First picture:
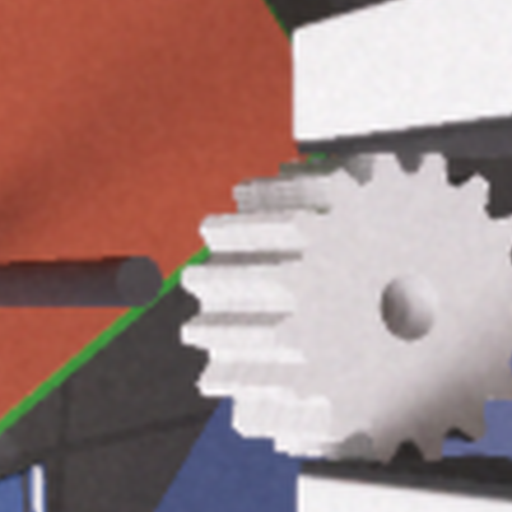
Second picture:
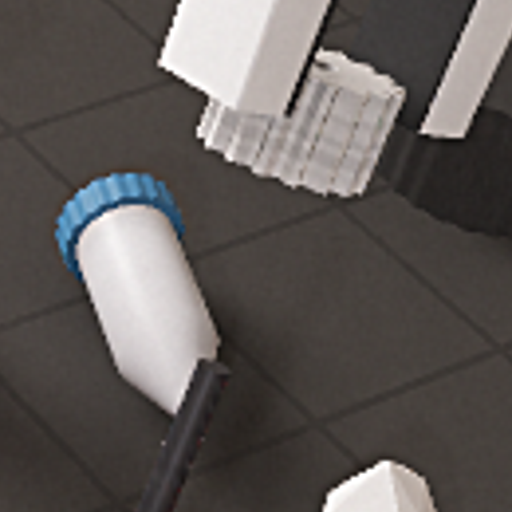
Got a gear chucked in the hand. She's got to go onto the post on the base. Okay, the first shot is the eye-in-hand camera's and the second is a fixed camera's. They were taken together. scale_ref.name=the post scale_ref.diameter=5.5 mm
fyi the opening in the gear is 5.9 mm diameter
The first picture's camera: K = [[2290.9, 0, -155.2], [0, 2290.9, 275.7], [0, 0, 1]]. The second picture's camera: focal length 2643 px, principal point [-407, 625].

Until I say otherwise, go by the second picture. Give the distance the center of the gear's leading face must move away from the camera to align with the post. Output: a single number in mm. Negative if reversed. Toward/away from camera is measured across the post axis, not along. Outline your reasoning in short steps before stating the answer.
The second picture: leading end at [280, 160], post at [214, 366]
The first picture: leading end at [309, 307], post at [140, 281]
Let g be the gap along the axis, d the offset away from the second picture's camera, and s the offset to the right in the second picture
s ≈ -2.7 mm
In the second picture it looks 32.8 mm out along the axis: 0.95 g + 0.3 d = 32.8
In the first picture it looks 2.9 mm across the axis (down is positive): -0.75 d - 0.66 s = 2.9
Solving: g = 35.0 mm, d = -1.5 mm
So: 1.5
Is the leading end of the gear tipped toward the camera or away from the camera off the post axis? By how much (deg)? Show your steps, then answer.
If it were straight, the gear would be seen about 77° from end-on
It's seen about 77° from end-on
Its back end leans 77 - 77 = 0°
So: 0°
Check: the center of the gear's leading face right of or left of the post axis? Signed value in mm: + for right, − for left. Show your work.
Leading end at [280, 160], post at [214, 366]
Gap along the axis ≈ 34.8 mm
Pushed straight on, it lands at [197, 363]
Its miss has a component of 17.2 px left
Scale that way ≈ 6.36 px/mm
Offset = 17.2 / 6.36 = 2.7 mm
So: -2.7
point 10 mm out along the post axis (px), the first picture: [186, 279]
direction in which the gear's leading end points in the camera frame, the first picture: [-0.35, 0.02, 0.94]
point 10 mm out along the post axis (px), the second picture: [237, 310]
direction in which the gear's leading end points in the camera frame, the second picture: [-0.27, 0.85, 0.45]
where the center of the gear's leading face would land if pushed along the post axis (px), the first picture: [131, 308]
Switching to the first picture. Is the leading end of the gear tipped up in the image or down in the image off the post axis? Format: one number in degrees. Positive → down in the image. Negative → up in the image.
0
